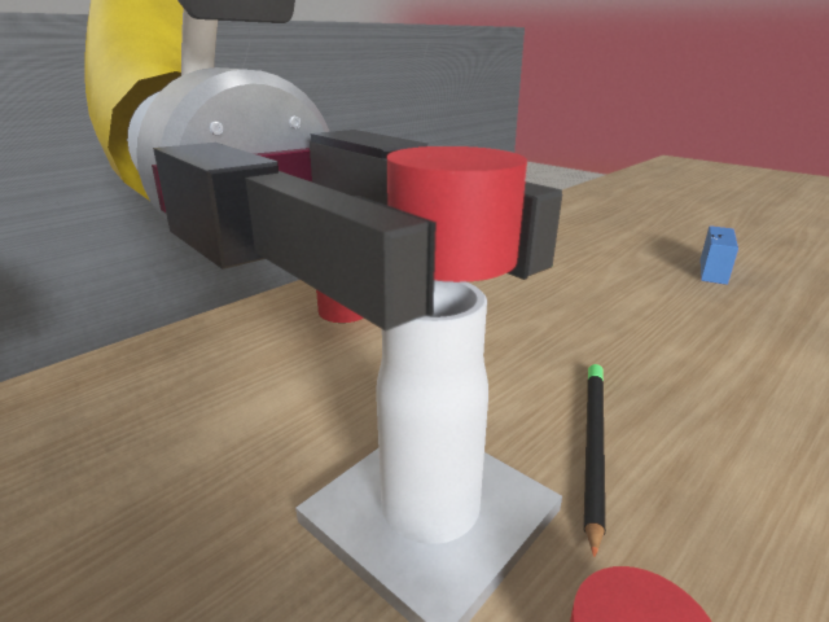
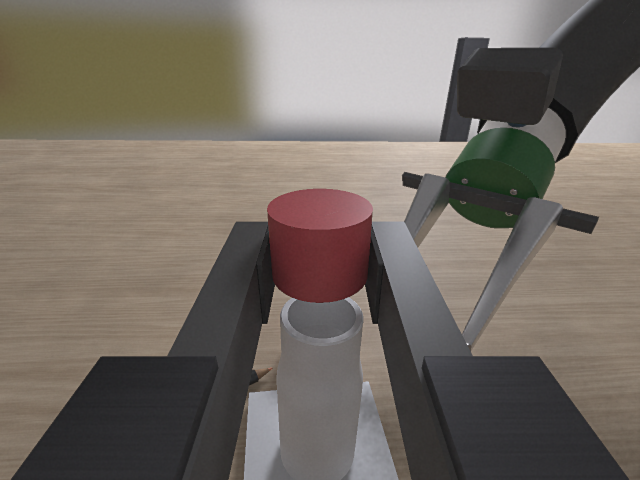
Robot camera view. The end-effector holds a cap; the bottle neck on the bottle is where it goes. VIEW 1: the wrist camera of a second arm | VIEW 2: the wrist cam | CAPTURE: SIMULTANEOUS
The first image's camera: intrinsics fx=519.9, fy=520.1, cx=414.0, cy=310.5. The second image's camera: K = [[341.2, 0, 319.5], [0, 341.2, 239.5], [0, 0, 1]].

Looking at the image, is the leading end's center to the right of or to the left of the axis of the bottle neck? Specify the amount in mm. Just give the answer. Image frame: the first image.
5 mm right

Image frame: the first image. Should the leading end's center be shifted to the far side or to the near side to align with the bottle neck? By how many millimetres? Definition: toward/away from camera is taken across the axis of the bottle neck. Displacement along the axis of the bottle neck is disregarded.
4 mm to the far side

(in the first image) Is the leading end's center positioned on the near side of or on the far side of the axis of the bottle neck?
Near side
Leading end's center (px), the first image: (451, 257)
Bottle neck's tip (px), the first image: (433, 296)
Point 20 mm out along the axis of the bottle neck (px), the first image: (434, 232)
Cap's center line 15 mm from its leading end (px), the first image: (454, 204)
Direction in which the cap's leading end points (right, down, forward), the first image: [-0.01, 0.90, 0.44]
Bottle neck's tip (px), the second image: (321, 313)
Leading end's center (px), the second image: (319, 273)
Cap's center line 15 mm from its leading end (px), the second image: (319, 238)
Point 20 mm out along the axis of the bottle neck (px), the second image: (323, 269)
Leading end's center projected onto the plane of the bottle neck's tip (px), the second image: (319, 303)
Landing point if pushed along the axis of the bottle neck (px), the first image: (450, 302)

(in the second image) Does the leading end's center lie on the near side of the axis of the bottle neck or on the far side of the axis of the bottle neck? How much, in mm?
6 mm to the far side

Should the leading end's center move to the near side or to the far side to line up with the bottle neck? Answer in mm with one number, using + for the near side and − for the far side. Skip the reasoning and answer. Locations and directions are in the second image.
6
